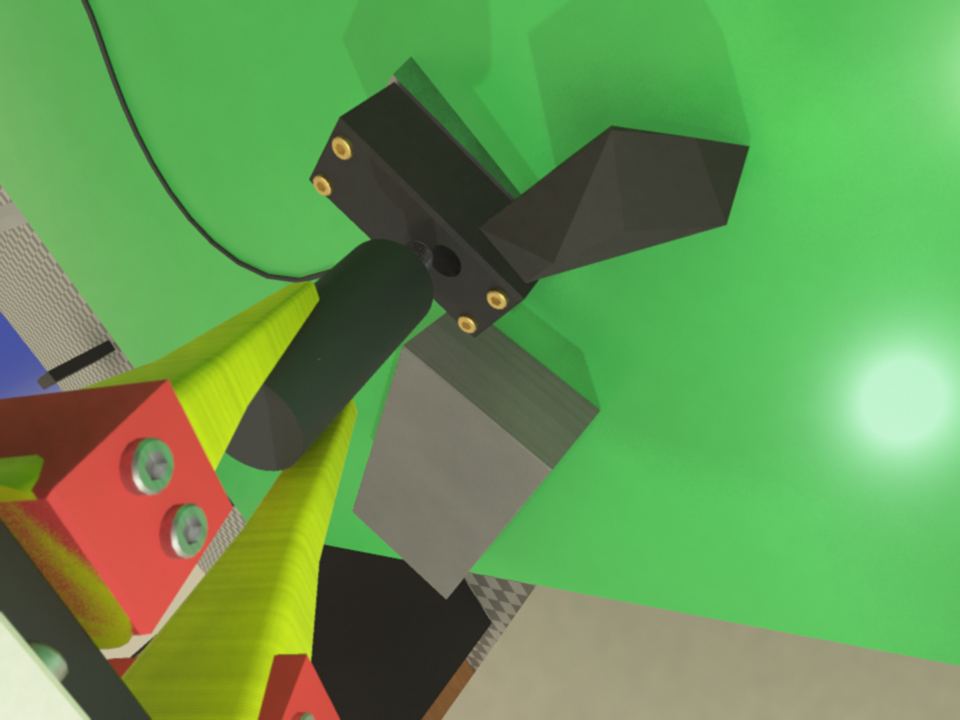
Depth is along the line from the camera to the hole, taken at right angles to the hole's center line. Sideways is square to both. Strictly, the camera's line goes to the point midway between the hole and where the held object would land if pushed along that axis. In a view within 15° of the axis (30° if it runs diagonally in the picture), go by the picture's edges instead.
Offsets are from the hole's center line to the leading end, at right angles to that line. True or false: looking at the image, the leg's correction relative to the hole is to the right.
True

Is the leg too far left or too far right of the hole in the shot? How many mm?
Left, 6.7 mm

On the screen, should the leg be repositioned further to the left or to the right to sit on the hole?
It should be repositioned further to the right.

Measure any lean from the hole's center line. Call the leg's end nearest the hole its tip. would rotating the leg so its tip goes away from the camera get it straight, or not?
no
